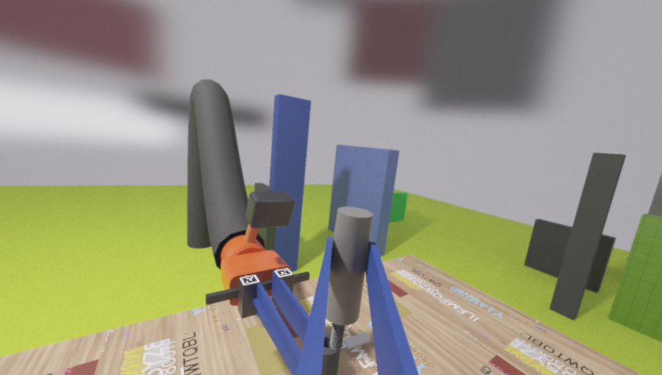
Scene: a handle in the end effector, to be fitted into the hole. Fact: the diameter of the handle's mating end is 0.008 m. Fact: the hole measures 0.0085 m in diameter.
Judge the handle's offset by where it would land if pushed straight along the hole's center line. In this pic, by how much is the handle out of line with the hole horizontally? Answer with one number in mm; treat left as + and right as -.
-6 mm
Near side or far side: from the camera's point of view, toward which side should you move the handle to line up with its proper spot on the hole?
Far side
